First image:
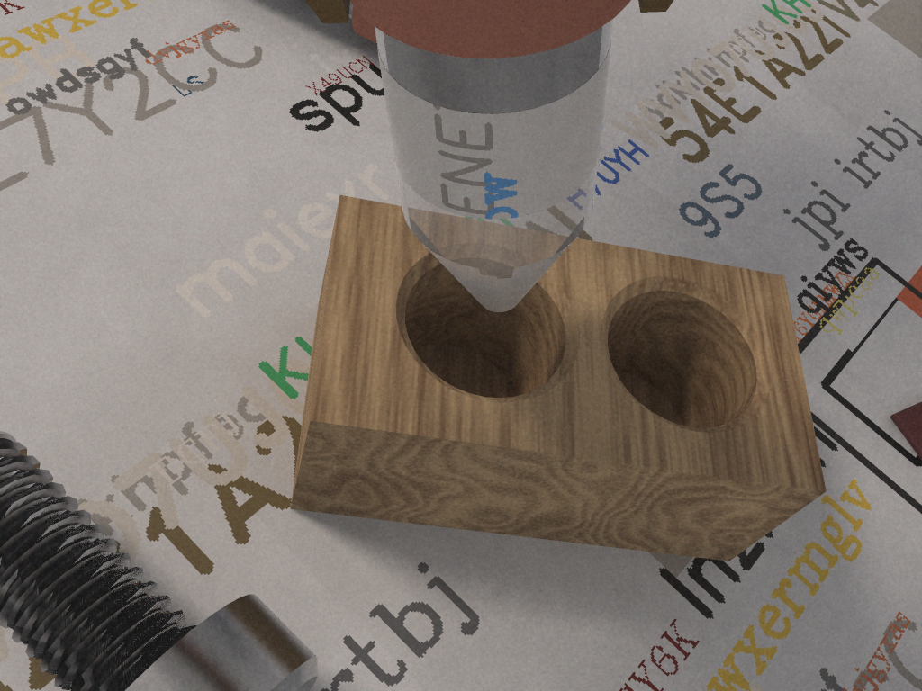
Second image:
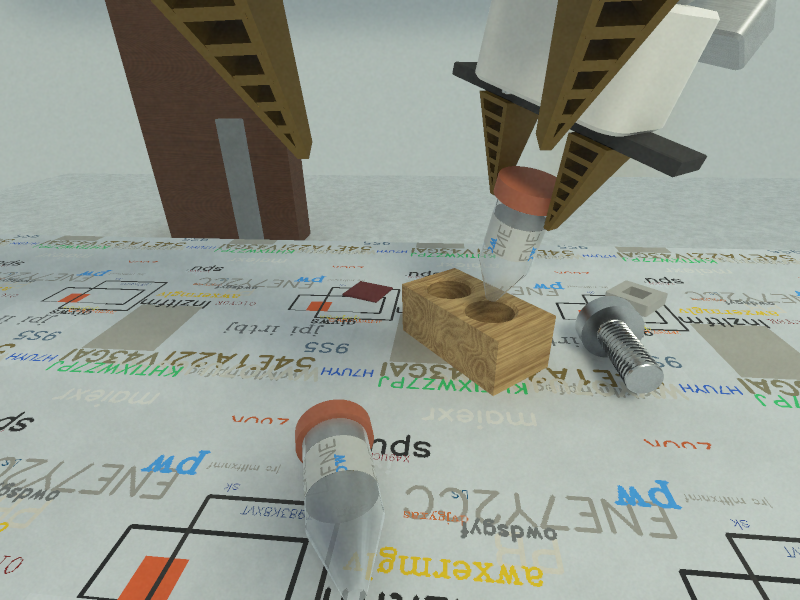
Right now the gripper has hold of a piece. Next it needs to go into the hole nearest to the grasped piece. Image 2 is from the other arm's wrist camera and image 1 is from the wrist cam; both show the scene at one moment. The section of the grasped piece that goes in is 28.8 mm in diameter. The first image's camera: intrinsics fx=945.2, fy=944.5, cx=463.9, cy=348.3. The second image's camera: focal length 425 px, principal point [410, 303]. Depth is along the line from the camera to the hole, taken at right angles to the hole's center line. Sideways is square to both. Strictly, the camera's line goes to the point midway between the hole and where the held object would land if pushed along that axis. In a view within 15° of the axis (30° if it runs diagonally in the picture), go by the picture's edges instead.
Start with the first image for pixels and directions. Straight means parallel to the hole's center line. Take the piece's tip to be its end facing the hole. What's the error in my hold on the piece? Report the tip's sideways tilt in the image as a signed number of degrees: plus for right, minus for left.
15°
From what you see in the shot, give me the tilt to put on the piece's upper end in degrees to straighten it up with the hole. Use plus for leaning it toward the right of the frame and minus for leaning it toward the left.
15°
